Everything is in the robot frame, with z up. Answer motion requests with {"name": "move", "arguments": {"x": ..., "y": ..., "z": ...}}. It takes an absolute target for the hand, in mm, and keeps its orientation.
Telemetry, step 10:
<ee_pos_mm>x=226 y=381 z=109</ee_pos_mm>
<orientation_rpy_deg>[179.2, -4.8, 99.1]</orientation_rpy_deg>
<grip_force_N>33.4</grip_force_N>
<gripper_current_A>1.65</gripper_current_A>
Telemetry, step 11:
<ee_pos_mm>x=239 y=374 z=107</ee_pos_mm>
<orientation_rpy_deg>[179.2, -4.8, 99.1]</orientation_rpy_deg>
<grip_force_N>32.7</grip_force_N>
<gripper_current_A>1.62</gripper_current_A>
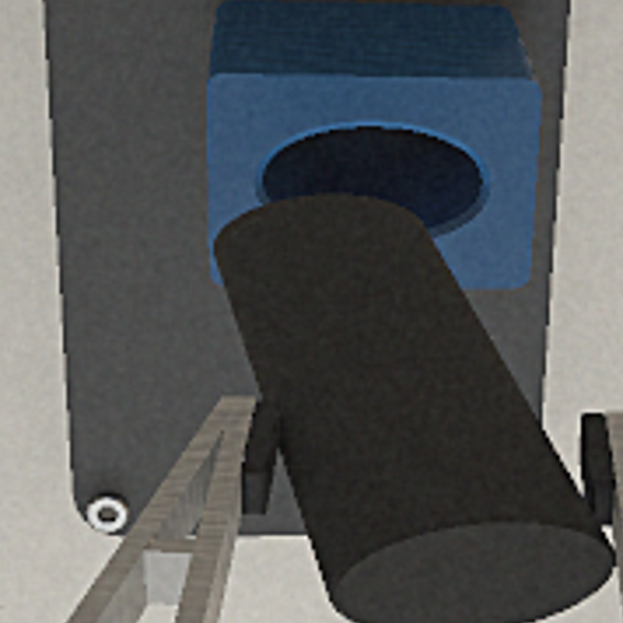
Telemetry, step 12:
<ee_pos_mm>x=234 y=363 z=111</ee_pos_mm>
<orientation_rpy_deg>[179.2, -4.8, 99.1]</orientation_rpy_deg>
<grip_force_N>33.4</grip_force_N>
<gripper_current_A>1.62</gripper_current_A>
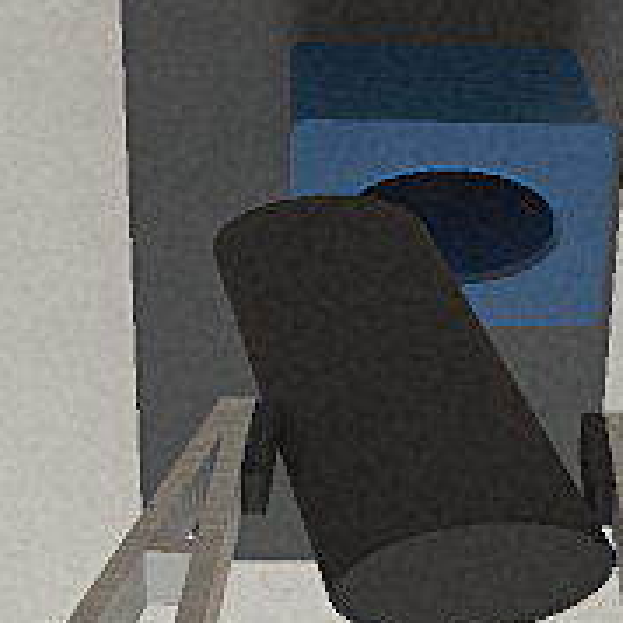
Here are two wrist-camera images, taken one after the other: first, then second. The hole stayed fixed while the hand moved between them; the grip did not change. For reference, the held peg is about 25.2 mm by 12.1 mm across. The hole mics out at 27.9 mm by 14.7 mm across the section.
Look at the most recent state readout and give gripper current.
1.62 A
